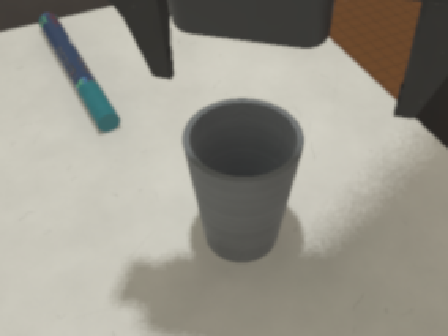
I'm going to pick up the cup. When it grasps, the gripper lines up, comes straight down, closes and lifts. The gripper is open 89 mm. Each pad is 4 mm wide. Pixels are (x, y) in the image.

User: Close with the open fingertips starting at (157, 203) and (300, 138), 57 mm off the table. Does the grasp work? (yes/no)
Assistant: yes
